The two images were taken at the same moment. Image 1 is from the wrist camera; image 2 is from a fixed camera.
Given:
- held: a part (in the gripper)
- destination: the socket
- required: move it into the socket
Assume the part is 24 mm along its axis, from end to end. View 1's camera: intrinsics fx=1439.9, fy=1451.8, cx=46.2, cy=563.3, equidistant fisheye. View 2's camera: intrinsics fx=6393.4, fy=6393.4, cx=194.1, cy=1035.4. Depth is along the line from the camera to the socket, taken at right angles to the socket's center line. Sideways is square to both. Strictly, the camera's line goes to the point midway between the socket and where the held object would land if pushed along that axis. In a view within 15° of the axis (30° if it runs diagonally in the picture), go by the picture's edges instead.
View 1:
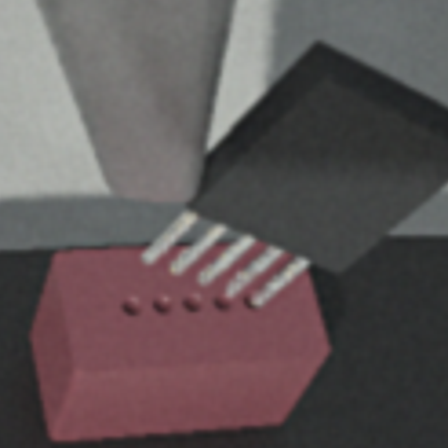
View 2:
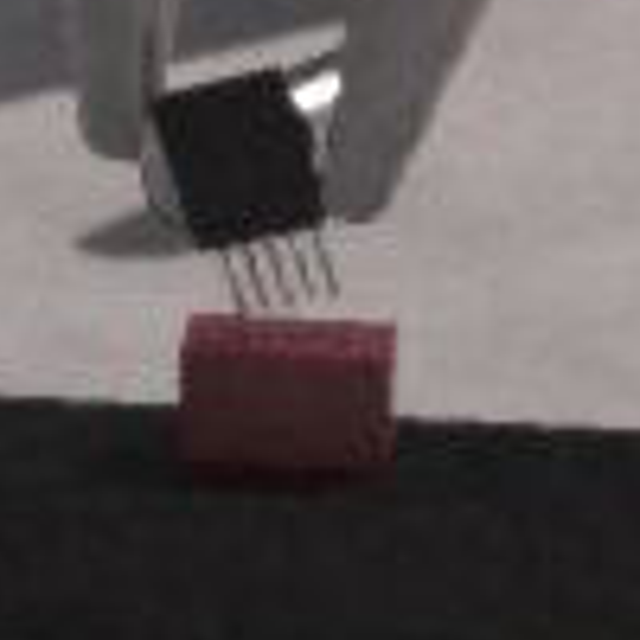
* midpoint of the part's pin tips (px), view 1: [203, 280]
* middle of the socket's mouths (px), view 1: [193, 303]
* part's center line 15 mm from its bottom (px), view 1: [322, 170]
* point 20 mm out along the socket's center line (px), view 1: [265, 150]
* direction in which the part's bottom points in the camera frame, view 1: [-0.48, 0.38, 0.79]
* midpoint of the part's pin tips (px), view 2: [290, 304]
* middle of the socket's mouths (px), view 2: [289, 336]
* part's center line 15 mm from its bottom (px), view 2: [242, 167]
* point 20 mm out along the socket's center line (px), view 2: [294, 145]
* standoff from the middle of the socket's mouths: 0.34 cm
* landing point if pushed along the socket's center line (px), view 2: [289, 336]
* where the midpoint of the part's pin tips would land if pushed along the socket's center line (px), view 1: [192, 303]
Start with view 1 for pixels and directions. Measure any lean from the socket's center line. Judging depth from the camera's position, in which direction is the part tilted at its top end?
Away from the camera's position
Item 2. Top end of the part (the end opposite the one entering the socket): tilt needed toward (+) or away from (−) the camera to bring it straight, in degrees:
12°
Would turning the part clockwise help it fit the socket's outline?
No.
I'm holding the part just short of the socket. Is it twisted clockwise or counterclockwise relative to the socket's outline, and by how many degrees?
Clockwise, 12 degrees.
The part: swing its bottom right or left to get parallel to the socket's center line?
right
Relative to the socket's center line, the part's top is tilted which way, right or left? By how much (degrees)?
16° right
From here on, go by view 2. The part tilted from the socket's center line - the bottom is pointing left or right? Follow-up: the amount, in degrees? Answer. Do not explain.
20° right
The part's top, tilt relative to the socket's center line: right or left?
left
